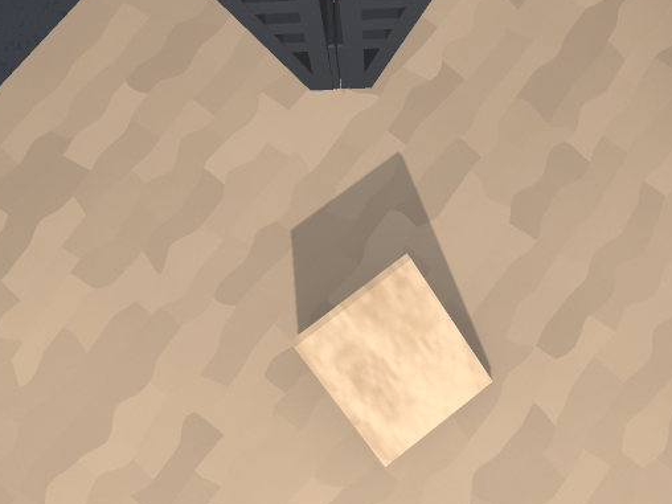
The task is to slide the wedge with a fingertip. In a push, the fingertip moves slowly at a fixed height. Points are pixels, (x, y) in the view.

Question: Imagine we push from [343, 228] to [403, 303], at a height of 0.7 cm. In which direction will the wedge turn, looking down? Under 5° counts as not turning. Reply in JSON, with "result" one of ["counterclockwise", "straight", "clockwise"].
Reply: {"result": "clockwise"}
